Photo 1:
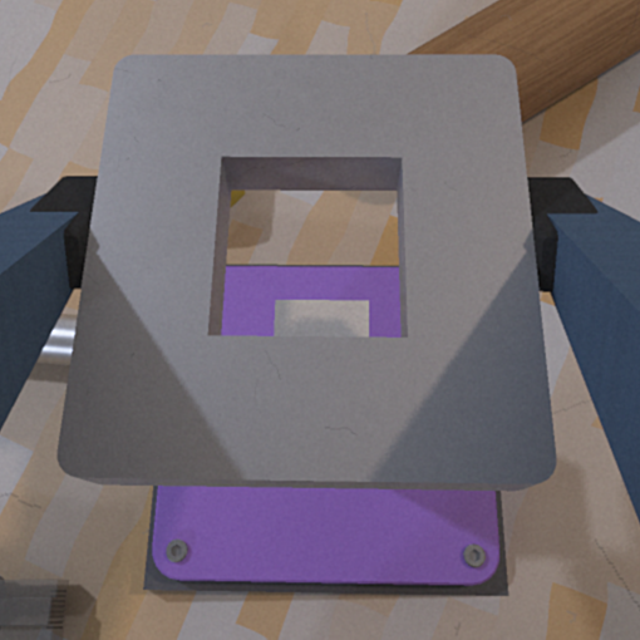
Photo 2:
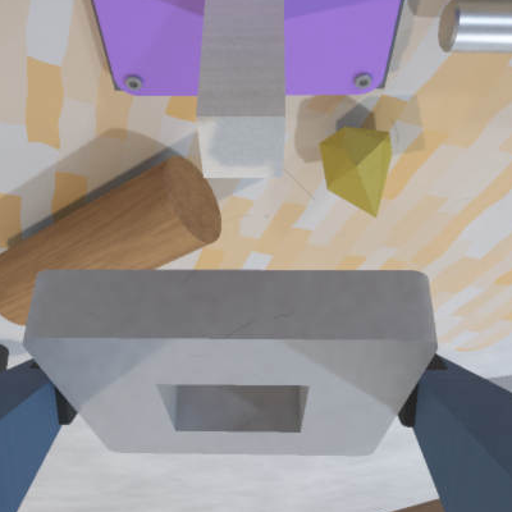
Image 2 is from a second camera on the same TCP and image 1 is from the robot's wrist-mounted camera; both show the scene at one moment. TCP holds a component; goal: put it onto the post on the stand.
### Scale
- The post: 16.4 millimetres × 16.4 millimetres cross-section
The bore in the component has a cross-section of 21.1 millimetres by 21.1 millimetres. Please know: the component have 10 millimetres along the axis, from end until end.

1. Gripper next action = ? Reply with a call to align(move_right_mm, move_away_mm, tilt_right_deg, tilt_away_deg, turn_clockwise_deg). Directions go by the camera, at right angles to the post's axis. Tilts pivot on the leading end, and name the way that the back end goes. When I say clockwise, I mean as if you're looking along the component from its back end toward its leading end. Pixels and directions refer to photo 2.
align(-0.1, 1.0, 0, 0, 0)
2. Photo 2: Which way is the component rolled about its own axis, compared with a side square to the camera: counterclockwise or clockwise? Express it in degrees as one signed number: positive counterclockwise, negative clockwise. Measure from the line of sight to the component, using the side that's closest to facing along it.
3
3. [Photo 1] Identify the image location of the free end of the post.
(321, 346)
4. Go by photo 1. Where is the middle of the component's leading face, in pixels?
(312, 269)
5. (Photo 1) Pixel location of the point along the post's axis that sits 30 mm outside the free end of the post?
(316, 296)
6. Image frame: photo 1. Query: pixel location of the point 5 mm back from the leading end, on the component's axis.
(310, 256)
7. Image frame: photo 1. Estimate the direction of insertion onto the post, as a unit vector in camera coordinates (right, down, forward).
[0.02, 0.44, 0.90]
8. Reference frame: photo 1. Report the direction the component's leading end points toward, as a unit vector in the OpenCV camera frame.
[0.02, 0.44, 0.90]
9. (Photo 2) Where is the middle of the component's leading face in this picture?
(236, 353)
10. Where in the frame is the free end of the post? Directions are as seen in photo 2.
(242, 149)
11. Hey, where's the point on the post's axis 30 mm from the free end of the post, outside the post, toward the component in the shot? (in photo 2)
(238, 280)
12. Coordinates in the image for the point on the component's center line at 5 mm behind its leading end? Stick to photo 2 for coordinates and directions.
(236, 382)
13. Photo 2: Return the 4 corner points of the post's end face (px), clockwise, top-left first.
(195, 116), (285, 116), (282, 177), (203, 177)
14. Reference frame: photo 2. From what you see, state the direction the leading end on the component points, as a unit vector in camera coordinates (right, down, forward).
[0.02, -0.89, 0.45]
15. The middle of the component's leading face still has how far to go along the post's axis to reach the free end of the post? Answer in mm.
44 mm
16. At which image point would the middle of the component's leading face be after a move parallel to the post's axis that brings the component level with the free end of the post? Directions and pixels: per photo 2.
(242, 145)
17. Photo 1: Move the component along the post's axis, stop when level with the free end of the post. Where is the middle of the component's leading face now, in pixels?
(320, 352)
